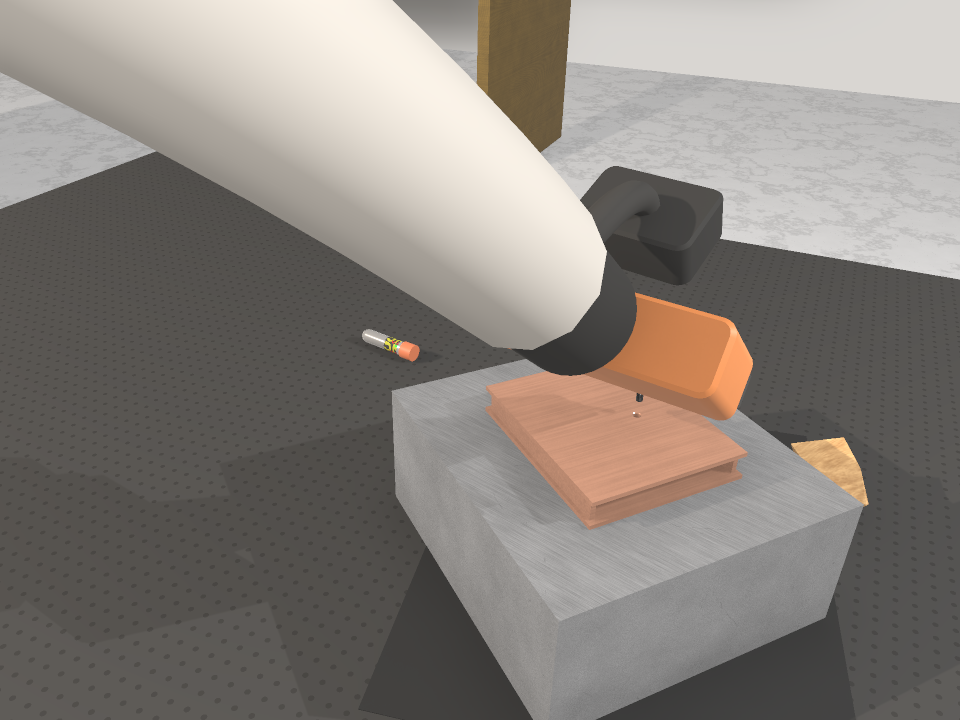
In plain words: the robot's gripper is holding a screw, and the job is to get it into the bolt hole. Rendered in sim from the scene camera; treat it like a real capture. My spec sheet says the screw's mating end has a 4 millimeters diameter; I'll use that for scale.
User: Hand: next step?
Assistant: It's lined up and straight, so slide it straight in.
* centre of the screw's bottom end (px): [639, 400]
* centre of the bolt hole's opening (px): [636, 414]
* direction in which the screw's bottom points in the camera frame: [-0.02, 0.86, 0.52]
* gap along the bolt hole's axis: 9.9 mm
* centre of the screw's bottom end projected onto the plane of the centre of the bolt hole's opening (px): [637, 414]
